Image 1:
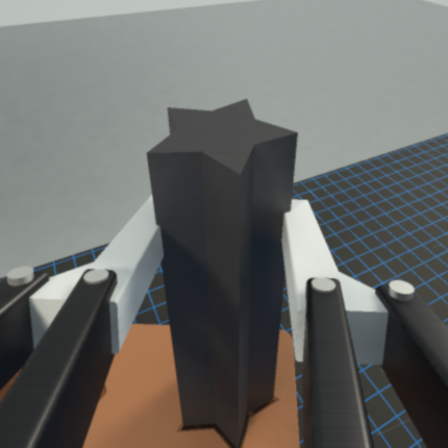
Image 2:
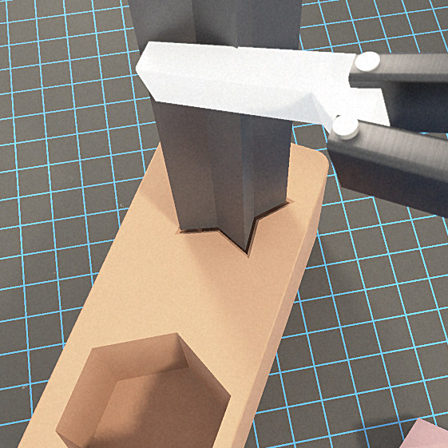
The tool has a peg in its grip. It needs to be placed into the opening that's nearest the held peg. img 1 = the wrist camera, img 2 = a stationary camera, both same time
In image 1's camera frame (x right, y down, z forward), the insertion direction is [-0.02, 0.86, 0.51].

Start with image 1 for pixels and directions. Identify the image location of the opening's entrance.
(226, 397)

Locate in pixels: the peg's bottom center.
(226, 396)

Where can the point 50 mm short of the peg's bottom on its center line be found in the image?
(224, 324)

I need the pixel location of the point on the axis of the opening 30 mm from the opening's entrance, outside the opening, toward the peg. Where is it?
(225, 357)

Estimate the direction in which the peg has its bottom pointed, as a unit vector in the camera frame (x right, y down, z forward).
[-0.02, 0.86, 0.51]

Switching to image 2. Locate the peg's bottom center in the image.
(228, 200)

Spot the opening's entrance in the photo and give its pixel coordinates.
(230, 200)

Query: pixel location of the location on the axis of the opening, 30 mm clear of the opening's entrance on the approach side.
(227, 158)

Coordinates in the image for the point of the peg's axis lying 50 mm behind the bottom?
(223, 124)

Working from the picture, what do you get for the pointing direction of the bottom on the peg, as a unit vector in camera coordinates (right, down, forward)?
[-0.02, 0.40, 0.92]

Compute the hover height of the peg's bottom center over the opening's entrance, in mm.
0.2 mm

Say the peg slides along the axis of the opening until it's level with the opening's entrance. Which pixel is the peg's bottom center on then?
(228, 200)

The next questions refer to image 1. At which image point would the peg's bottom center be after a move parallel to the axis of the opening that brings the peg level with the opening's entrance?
(226, 396)

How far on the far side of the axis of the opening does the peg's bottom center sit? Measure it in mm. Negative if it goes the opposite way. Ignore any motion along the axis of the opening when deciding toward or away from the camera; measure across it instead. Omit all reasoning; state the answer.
0.5

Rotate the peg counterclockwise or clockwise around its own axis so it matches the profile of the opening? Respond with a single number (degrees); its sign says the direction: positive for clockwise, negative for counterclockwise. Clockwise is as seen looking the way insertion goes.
0
